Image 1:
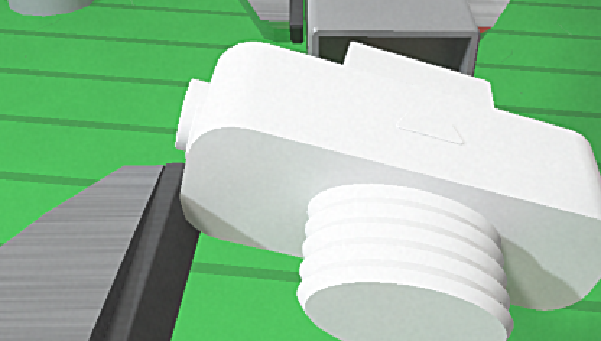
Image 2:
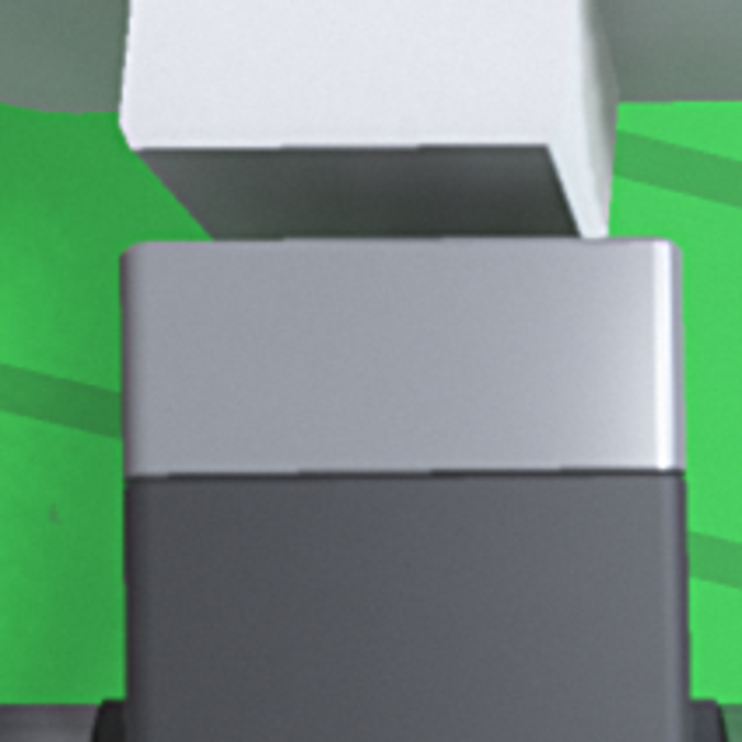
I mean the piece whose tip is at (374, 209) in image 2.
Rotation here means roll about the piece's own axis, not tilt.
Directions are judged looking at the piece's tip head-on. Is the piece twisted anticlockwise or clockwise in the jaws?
anticlockwise
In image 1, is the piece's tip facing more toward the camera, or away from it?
away
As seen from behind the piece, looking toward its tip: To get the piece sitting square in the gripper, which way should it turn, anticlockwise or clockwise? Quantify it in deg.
20° anticlockwise
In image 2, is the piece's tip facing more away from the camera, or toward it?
toward
